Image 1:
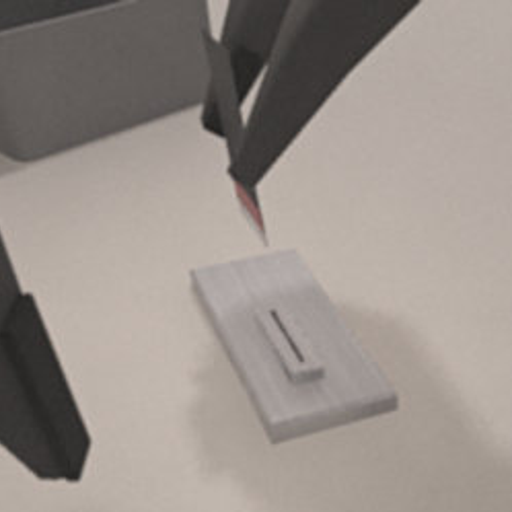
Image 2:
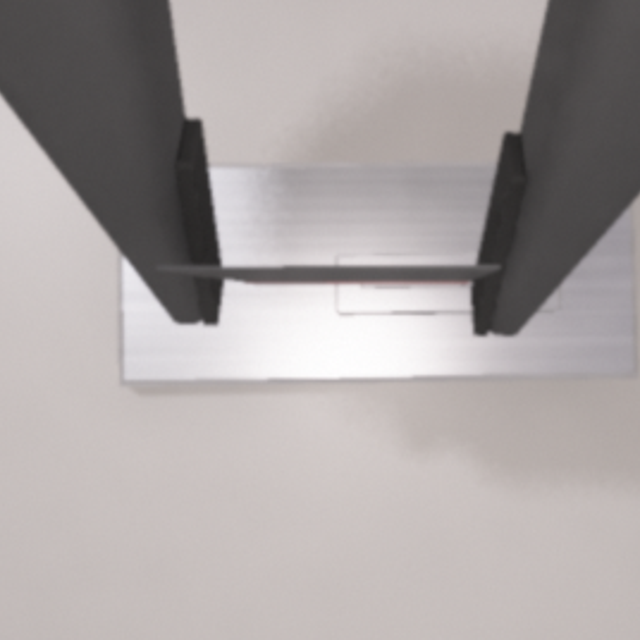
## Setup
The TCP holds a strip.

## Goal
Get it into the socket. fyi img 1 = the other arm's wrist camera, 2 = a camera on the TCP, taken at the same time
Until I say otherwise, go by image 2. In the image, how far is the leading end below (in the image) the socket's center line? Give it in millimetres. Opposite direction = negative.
2.7
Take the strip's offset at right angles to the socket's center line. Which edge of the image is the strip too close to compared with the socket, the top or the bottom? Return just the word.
bottom
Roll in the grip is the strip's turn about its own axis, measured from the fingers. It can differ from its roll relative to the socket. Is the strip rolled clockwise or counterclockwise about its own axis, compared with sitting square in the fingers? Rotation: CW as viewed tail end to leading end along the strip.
counterclockwise
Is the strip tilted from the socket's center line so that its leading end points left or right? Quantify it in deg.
4.1 deg right
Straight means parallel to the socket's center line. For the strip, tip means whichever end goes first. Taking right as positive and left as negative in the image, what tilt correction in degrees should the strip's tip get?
-4.1°
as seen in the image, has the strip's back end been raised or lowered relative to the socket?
it's been lowered.
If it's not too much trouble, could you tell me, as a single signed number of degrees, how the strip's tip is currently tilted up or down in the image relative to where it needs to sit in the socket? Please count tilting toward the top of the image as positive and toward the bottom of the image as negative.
+3.8°
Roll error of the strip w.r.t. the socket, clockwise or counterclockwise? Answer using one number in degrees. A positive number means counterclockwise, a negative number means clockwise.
-0.9
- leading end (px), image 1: [253, 228]
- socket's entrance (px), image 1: [286, 334]
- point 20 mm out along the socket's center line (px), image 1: [280, 272]
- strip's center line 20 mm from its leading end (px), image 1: [238, 154]
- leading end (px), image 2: [361, 283]
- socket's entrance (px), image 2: [448, 282]
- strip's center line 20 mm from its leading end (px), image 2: [350, 278]
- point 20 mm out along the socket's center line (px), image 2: [464, 268]
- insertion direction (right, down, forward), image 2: [-0.03, 0.04, 1.00]
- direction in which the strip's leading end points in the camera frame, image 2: [0.04, -0.03, 1.00]
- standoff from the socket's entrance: 26.5 mm
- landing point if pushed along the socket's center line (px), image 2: [359, 298]
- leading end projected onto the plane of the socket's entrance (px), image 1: [263, 310]
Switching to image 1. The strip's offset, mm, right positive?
-6.0 mm
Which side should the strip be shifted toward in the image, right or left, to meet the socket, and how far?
Right, 6.0 mm
